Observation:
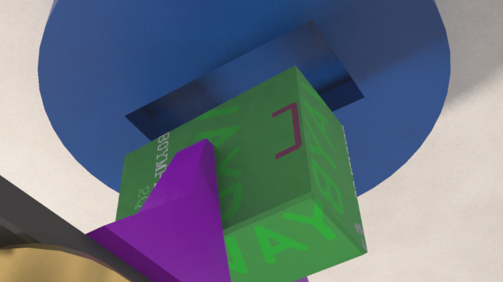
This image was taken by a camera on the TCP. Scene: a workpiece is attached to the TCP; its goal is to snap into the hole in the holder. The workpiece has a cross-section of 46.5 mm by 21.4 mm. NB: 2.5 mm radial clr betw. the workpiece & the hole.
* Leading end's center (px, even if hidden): (232, 139)
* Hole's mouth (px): (243, 106)
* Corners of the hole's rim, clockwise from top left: (124, 116), (312, 19), (364, 97), (187, 176)
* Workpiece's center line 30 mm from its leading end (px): (233, 243)
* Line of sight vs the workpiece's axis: 44°
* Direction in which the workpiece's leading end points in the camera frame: [-0.01, -0.71, 0.71]
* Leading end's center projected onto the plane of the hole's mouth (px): (231, 111)

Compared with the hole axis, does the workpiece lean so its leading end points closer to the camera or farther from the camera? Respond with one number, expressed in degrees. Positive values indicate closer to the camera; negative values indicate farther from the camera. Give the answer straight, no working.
-1

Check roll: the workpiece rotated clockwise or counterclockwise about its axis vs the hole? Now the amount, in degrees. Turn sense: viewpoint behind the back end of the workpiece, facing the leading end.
Counterclockwise, 2°

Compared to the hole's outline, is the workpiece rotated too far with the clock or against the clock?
against

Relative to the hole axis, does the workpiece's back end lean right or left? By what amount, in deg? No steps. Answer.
Right, 1°

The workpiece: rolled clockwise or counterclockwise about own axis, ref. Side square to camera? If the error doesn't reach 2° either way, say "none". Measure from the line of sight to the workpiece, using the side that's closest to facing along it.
Counterclockwise

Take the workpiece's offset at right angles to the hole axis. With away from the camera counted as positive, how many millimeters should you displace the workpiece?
-1.5 mm

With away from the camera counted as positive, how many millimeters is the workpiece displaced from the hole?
1.5 mm
